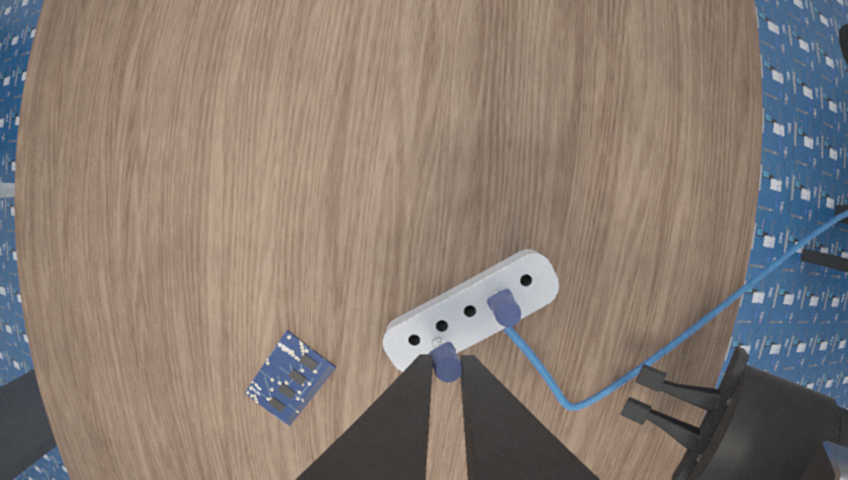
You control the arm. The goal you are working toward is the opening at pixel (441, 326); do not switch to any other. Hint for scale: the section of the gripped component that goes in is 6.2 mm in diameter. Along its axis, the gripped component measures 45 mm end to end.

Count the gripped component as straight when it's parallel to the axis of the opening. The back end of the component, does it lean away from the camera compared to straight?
No

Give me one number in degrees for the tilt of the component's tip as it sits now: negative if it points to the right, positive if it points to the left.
+6°

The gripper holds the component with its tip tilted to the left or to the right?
The tip is tilted to the left.

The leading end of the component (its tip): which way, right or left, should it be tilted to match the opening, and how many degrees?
Right, 6°

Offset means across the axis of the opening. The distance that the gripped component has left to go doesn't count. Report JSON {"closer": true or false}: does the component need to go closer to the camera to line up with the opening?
{"closer": true}

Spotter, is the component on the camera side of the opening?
No

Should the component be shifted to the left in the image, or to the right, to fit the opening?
It should be shifted to the right.

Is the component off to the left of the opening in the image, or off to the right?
It's off to the left.
